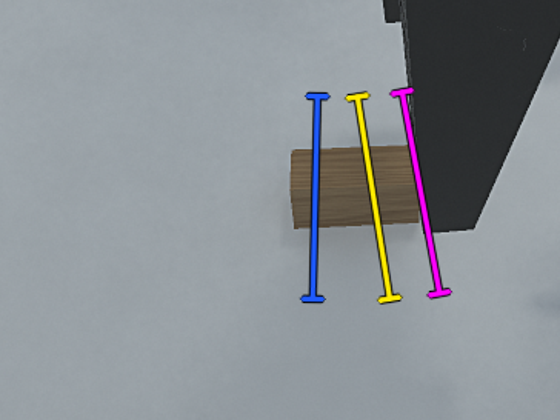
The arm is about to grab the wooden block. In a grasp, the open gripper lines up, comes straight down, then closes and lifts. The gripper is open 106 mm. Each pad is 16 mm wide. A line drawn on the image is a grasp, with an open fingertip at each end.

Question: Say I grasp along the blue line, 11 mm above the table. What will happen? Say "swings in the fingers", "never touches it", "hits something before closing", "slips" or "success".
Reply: success
